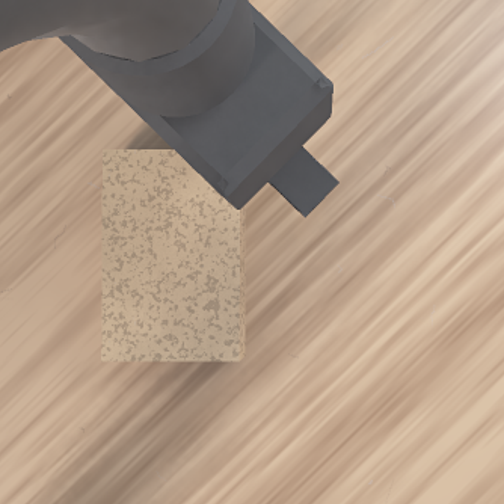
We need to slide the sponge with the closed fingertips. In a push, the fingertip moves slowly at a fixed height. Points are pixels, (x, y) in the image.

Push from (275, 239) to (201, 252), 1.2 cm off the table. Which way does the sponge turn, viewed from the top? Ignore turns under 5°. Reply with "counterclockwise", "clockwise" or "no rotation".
no rotation
